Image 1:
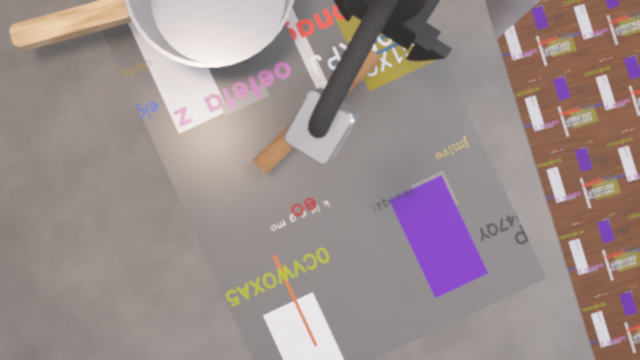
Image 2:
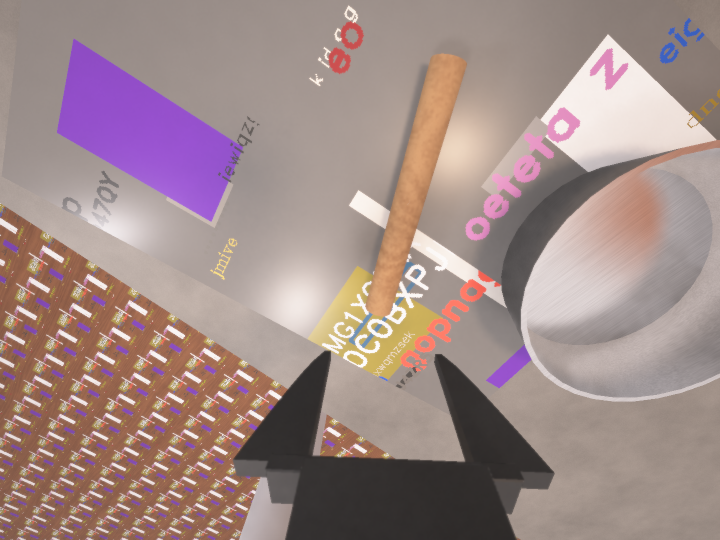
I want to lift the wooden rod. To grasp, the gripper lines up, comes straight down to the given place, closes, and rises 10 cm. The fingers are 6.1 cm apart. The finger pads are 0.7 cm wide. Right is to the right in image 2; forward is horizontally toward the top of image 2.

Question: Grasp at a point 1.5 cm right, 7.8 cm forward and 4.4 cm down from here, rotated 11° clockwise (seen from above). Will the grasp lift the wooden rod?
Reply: No.
